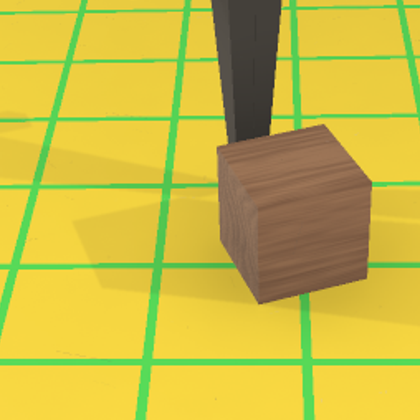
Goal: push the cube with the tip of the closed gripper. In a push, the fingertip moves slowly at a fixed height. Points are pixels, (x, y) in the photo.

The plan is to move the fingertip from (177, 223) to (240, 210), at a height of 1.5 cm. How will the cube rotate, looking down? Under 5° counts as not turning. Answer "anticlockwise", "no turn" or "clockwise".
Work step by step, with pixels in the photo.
In the photo, it goes mostly right.
The center of mass is at (292, 212). Projected to the push's height, it's at (292, 225).
The push's line passes above the center of mass.
Pushing right, above the center of mass, turns it clockwise.
Answer: clockwise
